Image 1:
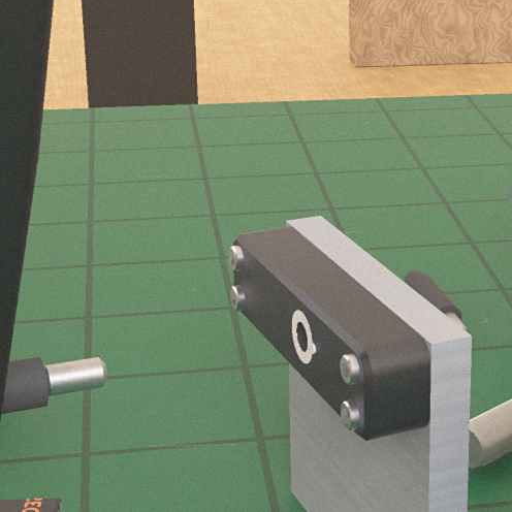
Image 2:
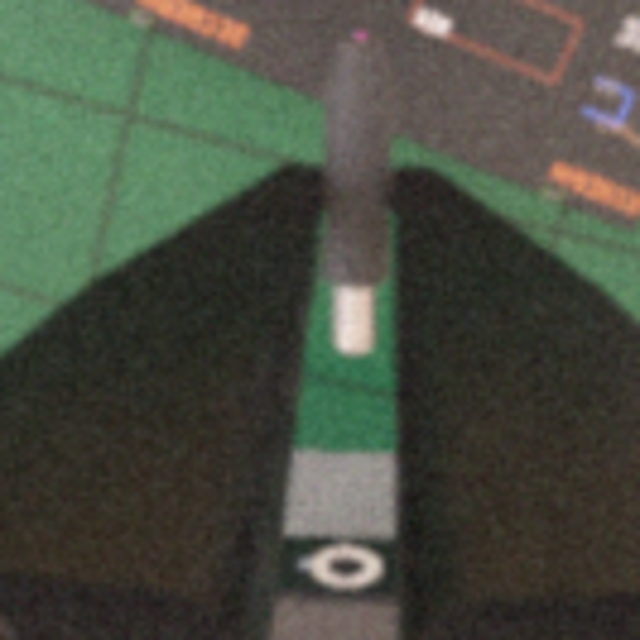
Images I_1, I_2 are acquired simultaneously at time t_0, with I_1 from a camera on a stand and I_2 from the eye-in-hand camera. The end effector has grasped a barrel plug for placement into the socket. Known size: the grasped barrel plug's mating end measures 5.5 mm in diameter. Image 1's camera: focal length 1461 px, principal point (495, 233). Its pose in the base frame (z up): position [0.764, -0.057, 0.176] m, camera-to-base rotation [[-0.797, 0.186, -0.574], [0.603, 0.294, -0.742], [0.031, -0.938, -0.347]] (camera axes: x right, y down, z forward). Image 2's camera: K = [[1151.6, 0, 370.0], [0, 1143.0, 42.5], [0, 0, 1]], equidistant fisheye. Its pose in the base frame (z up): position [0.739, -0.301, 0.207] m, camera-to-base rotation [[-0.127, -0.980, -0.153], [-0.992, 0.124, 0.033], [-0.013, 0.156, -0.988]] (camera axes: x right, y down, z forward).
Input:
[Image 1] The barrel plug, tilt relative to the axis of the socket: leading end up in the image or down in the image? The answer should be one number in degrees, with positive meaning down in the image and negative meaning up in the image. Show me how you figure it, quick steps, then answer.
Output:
Leading end at (104, 371)
10 mm back along its center line: (48, 380)
If it were straight, that would be at (48, 381)
The difference has a component of 1.2 px up in the image
At about 5.62 px/mm, that's 1.2 / 5.62 = 0.2 mm
Its tail end leans asin(0.2 / 10) = 1° that way, so its leading end points down in the image
Final answer: 1
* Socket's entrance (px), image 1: (302, 336)
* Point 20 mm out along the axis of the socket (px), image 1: (201, 355)
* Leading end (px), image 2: (354, 348)
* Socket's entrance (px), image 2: (346, 566)
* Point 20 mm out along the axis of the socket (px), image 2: (346, 457)
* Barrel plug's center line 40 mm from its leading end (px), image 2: (360, 70)
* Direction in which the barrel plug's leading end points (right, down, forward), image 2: [-0.02, 0.98, 0.18]
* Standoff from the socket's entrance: 37.9 mm
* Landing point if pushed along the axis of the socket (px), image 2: (352, 566)
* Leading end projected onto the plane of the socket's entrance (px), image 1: (300, 334)
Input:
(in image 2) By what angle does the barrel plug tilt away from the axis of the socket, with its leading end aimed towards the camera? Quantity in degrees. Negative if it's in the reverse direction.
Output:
-1
